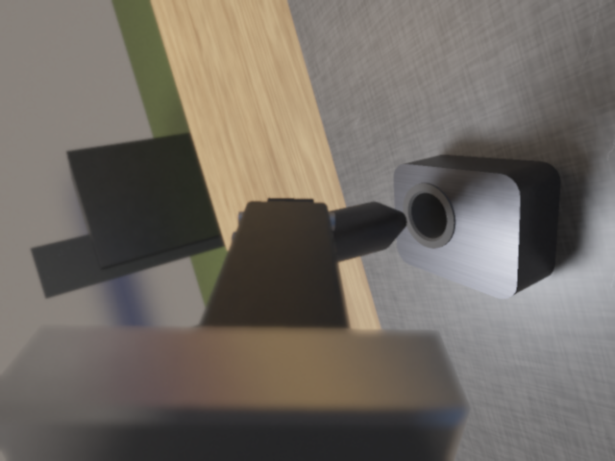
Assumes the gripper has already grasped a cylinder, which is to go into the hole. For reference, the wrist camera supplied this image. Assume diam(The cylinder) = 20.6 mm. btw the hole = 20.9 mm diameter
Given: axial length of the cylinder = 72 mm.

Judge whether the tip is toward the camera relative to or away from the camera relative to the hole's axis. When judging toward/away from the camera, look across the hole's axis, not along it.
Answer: away
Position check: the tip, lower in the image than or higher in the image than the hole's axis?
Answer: higher
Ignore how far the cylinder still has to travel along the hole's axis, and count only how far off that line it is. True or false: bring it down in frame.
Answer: True
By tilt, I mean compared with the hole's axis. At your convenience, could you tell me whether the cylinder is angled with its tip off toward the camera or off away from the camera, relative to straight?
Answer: Toward
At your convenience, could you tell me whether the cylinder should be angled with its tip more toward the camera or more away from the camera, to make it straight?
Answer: Away
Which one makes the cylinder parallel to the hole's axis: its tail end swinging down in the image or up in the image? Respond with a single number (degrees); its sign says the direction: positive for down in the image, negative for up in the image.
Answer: 3.6
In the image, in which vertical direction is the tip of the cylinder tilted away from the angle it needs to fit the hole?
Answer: Down
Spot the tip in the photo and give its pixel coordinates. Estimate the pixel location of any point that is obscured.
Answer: (401, 220)
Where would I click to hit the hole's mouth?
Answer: (426, 216)
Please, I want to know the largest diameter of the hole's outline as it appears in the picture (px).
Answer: 47 px
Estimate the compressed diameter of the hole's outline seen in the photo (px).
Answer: 34 px
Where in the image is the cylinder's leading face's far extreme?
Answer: (395, 221)
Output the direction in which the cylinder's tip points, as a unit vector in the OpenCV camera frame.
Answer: [0.88, -0.21, 0.43]
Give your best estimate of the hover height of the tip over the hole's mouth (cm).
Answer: 1.35 cm
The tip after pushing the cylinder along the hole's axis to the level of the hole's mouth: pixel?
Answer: (423, 212)
